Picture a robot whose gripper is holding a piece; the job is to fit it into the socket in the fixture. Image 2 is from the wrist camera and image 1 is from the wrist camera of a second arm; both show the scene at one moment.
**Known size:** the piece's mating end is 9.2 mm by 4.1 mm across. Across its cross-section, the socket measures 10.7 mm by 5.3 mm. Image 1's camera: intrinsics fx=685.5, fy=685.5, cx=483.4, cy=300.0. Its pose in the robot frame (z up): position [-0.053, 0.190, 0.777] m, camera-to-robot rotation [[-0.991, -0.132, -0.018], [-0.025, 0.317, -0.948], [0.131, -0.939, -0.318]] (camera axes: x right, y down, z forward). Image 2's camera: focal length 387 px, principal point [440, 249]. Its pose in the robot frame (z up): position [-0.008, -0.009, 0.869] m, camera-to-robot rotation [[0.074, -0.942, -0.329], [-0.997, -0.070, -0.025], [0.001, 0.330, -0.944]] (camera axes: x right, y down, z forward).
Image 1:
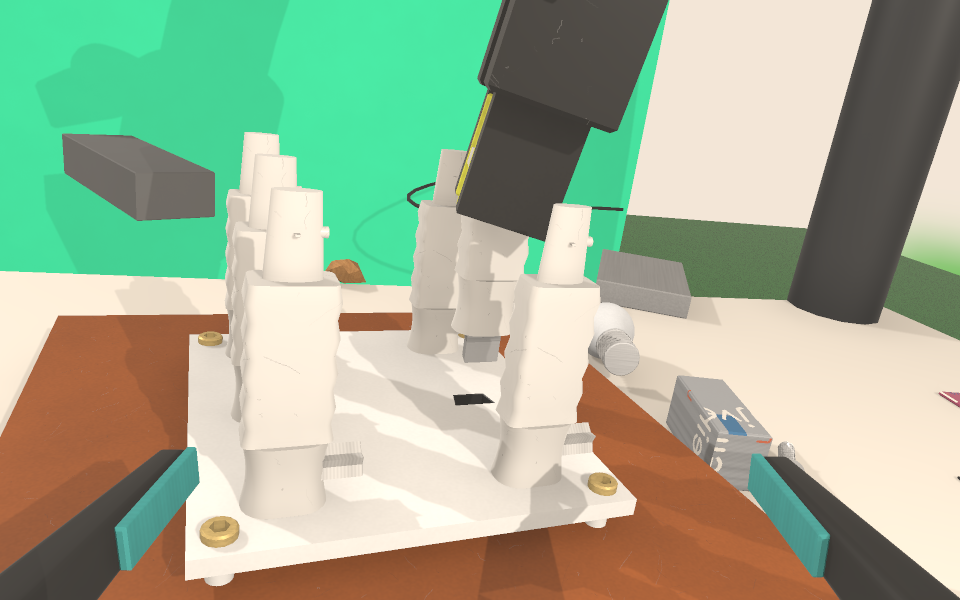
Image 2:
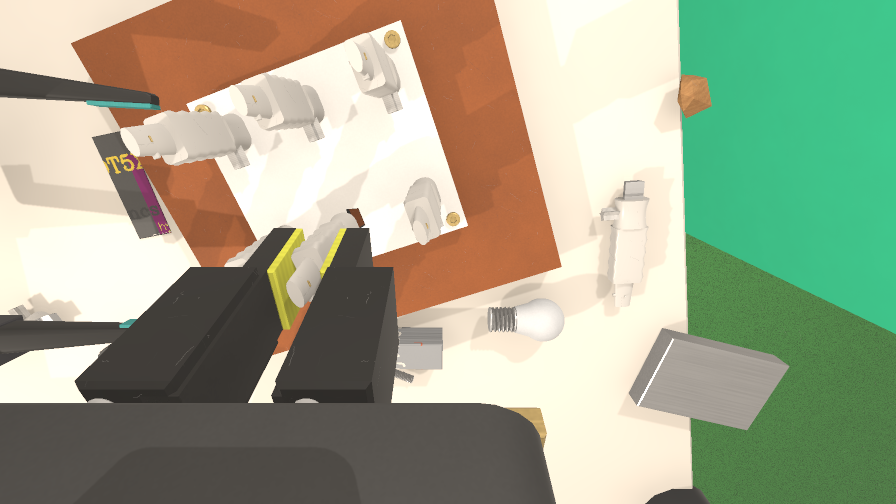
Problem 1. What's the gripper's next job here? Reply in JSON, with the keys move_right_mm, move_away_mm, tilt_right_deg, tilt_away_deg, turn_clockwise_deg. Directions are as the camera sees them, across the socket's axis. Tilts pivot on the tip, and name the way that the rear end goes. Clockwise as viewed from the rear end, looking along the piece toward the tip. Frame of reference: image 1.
{"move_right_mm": -0.1, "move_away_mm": 0.0, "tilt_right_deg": 0, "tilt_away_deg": 0, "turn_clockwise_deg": 0}
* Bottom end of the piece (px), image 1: [477, 359]
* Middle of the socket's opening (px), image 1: [471, 399]
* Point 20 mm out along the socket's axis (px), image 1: [481, 329]
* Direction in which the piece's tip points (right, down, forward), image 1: [-0.13, 0.94, 0.32]
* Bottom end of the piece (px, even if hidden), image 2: [350, 225]
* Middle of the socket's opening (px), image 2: [356, 218]
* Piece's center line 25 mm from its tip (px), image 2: [336, 243]
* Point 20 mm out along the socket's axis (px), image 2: [346, 230]
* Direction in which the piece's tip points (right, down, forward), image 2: [0.00, -0.33, 0.94]
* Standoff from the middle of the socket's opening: 11.7 mm
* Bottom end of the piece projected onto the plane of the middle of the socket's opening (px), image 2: [356, 218]
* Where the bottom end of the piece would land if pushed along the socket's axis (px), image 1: [472, 399]
